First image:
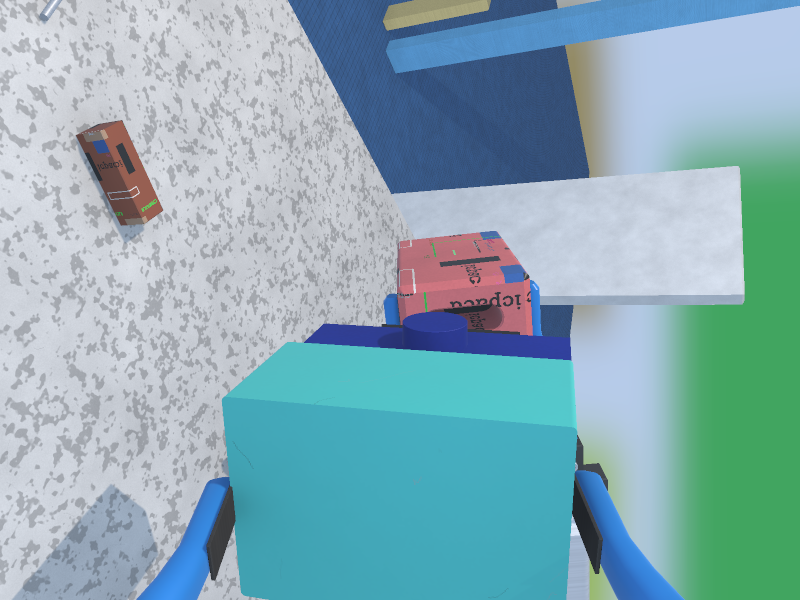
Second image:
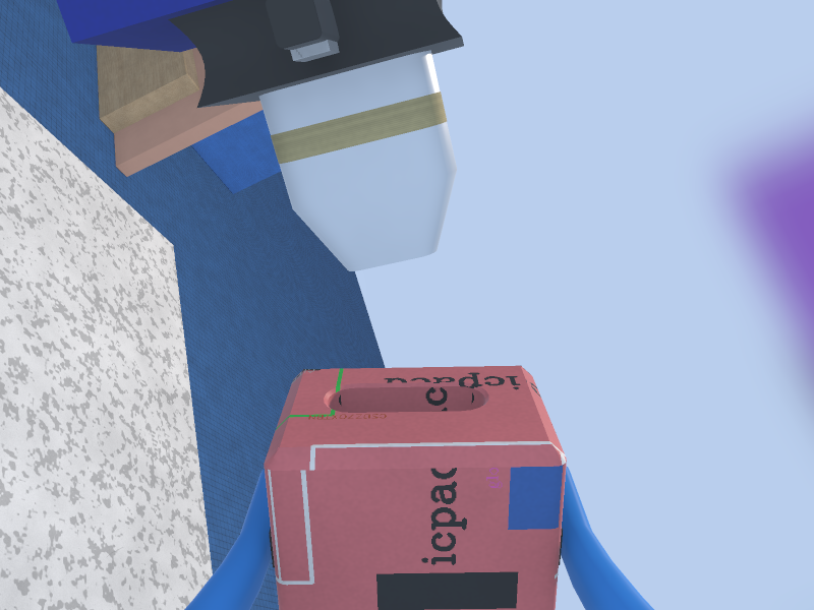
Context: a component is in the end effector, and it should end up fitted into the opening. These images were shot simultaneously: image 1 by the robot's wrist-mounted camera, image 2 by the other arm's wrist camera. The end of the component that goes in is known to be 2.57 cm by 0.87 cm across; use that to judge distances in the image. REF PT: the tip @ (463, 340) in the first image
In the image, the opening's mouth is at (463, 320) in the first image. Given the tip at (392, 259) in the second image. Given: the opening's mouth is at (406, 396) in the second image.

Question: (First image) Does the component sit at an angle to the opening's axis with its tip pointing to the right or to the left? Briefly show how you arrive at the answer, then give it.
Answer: Tip at (463, 340)
50 mm back along its center line: (433, 414)
If it were straight, that would be at (484, 420)
The difference has a component of 47.4 px to the left
At about 4.47 px/mm, that's 47.4 / 4.47 = 10.6 mm
Its tail end leans asin(10.6 / 50) = 12° that way, so its tip points to the right
Final answer: Right
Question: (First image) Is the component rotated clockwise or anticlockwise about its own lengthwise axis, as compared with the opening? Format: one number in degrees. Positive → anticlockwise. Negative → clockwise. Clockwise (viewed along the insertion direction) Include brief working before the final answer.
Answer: Across its tip, its midline runs from (439, 339) to (487, 342)
Matched to the opening, that would run from (439, 341) to (487, 340)
So it's rolled about 5° clockwise
Final answer: -5
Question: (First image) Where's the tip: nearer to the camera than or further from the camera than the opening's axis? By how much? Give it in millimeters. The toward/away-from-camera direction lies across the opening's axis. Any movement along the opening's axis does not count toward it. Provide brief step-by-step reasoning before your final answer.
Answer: The first image: tip at (463, 340), opening at (463, 320)
The second image: tip at (392, 259), opening at (406, 396)
Let g be the gap along the axis, d the offset away from the first image's camera, and s the offset to the right in the first image
s ≈ -1.5 mm
In the first image it looks 5.7 mm out along the axis: 0.34 g + 0.94 d + 0.01 s = 5.7
In the second image it looks 21.2 mm out along the axis: 0.89 g - 0.46 d + 0.08 s = 21.2
Solving: g = 22.8 mm, d = -2.2 mm
Final answer: Nearer, 2.2 mm
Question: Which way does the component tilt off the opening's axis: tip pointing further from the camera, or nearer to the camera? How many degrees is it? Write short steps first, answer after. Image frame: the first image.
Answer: Tip at (463, 340)
50 mm back along its center line: (433, 414)
If it were straight, that would be at (484, 420)
The difference has a component of 15.6 px nearer to the camera
At about 4.02 px/mm, that's 15.6 / 4.02 = 3.9 mm
Its tail end leans asin(3.9 / 50) = 4° that way, so its tip points further from the camera
Final answer: Further, 4°
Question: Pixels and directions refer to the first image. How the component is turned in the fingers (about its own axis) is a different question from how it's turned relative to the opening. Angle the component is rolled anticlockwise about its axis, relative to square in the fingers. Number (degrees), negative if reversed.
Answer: 0
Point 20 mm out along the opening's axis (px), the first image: (469, 342)
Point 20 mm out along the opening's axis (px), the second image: (404, 281)
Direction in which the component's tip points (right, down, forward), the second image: [0.24, 0.93, 0.29]
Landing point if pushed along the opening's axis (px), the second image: (395, 391)
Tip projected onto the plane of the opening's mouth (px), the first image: (457, 315)
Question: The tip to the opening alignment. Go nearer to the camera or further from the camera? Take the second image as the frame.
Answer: Nearer
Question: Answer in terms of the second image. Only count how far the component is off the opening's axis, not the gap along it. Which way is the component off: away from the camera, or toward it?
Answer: away
